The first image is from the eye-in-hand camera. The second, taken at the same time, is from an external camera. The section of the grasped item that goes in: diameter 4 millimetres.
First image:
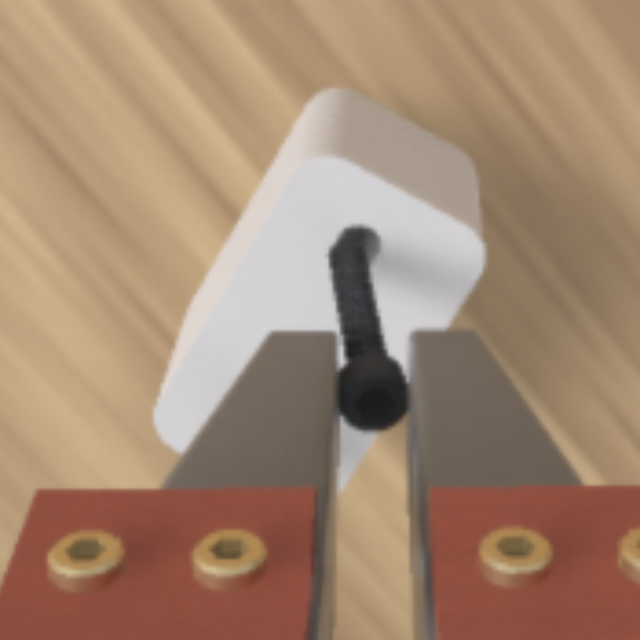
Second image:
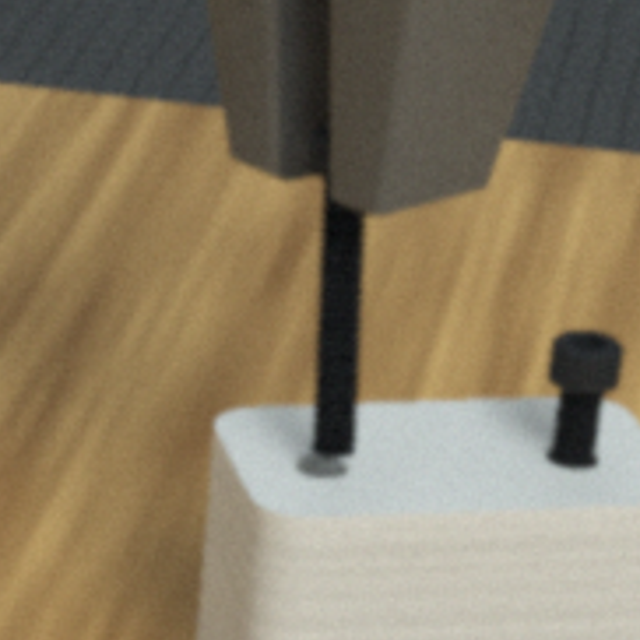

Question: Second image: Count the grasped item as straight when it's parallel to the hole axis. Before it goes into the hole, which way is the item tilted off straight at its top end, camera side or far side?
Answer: Far side
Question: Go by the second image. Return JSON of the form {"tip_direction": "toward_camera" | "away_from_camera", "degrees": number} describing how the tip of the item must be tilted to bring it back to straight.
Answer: {"tip_direction": "away_from_camera", "degrees": 7}
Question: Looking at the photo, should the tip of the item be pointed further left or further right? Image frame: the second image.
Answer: It should be pointed further left.
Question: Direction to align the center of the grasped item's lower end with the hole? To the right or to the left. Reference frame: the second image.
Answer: left
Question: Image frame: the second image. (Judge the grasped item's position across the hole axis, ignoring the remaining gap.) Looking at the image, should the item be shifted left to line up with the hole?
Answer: Yes
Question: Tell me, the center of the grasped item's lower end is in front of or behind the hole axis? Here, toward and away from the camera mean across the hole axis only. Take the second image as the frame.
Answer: in front
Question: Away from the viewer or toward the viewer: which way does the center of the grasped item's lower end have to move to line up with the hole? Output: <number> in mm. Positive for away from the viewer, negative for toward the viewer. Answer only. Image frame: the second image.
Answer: +0.8
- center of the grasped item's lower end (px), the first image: (346, 254)
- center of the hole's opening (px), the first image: (359, 246)
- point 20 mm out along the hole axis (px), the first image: (351, 332)
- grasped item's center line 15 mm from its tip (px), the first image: (360, 325)
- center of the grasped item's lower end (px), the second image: (333, 451)
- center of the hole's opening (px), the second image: (321, 465)
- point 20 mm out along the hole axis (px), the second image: (341, 255)
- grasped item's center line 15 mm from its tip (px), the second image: (340, 286)
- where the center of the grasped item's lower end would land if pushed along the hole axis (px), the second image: (331, 470)
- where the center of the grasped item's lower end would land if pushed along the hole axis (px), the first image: (347, 247)
